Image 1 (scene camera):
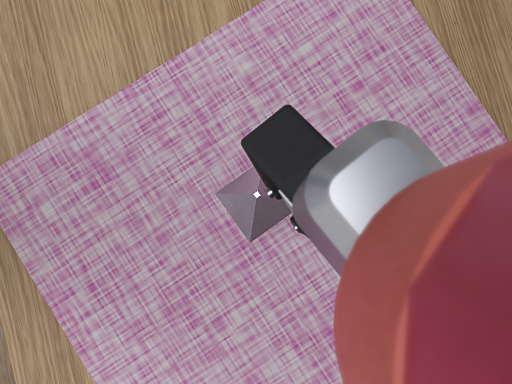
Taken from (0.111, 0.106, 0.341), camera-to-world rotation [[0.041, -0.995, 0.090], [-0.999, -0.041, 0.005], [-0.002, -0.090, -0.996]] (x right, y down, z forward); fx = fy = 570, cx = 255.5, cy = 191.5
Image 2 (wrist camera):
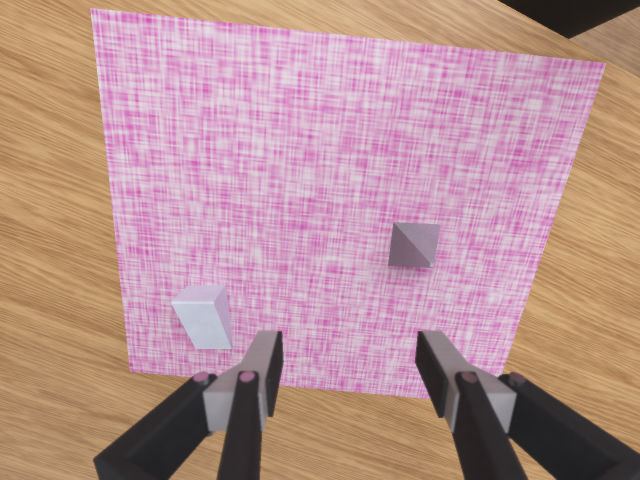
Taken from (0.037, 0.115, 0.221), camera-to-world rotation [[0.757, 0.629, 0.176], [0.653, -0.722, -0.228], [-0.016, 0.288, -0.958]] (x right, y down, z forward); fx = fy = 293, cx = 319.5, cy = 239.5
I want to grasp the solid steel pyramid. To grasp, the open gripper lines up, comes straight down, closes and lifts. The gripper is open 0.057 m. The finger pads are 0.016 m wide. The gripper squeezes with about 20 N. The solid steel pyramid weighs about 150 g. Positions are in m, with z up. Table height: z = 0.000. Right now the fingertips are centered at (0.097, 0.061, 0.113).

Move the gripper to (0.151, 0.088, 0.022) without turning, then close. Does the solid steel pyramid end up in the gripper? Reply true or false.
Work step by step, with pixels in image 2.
Open fingertips: (379, 285) and (456, 284)
Their height above the table: 0.022 m
Way in: clear.
Between the pads: nothing. They close 0.006 m to the side of it.
Answer: false
